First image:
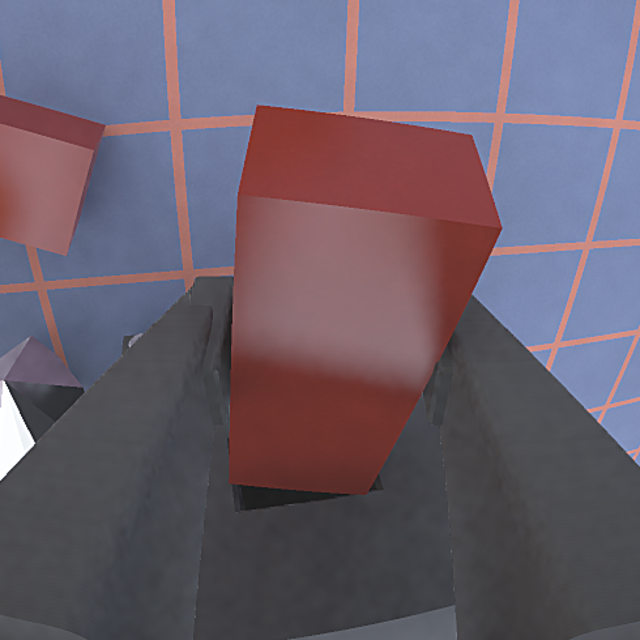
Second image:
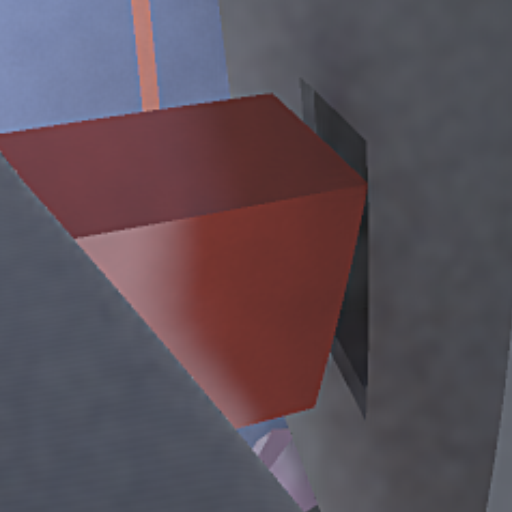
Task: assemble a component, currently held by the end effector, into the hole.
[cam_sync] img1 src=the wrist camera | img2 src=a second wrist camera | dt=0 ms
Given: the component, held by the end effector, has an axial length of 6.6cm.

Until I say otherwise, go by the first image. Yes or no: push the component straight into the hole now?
No. Swing the component's back end 7.7° to the left and 13.9° further from the camera, pivoting on its tip. Roll it 11.6° anticlockwise, as seen from its back end. Then guide it straight in.
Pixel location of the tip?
(300,450)
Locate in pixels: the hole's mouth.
(301,463)
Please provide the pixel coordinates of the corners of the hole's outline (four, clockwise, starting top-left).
(232,439), (356,422), (377,486), (240,508)
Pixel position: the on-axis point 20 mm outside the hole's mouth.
(297,390)
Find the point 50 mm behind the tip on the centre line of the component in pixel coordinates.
(346,264)
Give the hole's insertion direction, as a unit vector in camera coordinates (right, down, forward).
[0.03, 0.83, 0.55]
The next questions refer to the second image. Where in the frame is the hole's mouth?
(336,244)
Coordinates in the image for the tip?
(297,252)
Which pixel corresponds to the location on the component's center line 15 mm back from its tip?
(152,282)
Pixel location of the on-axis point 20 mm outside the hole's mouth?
(131,280)
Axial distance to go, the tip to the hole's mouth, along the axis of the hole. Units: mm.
3.9 mm
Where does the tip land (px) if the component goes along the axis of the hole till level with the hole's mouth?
(336,245)
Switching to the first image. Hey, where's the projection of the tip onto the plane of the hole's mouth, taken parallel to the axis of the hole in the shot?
(300,462)
